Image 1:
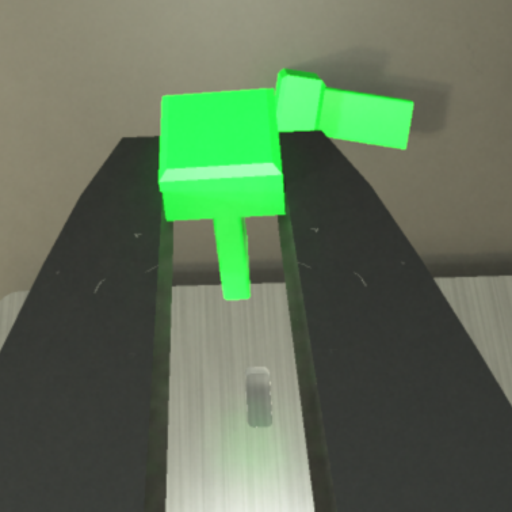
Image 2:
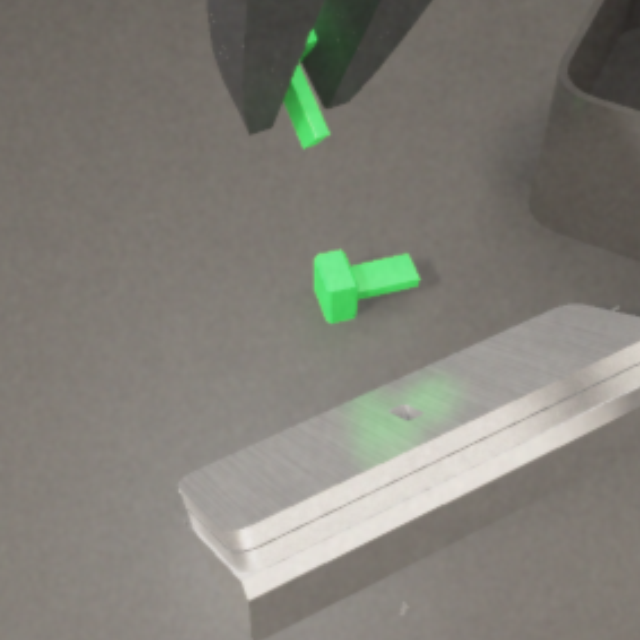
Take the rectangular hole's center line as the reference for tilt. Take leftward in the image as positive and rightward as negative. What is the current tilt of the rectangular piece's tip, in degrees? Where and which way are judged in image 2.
-7°

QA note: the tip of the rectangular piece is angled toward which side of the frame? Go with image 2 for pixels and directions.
Right

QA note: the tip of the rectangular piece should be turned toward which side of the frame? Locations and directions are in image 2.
Left

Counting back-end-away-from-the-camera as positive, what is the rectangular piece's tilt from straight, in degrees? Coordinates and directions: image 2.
13 degrees

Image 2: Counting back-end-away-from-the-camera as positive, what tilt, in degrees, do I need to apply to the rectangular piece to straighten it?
-13 degrees

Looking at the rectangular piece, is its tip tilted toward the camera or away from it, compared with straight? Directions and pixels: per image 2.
toward

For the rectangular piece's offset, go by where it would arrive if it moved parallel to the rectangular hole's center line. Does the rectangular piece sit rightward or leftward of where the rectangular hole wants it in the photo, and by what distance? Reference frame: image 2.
Leftward, 1.9 mm

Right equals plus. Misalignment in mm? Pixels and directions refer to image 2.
-1.9 mm
